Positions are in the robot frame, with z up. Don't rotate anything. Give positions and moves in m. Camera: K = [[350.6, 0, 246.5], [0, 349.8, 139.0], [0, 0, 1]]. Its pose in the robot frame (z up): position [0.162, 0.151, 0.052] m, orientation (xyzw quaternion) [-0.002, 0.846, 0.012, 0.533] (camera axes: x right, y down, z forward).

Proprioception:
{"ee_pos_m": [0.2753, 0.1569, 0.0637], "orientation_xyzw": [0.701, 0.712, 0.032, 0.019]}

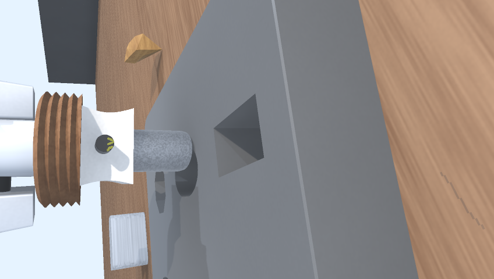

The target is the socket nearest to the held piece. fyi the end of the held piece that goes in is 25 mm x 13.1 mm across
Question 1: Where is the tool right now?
[0.2753, 0.1569, 0.0637]

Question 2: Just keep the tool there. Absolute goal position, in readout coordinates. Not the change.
[0.2753, 0.1569, 0.0637]
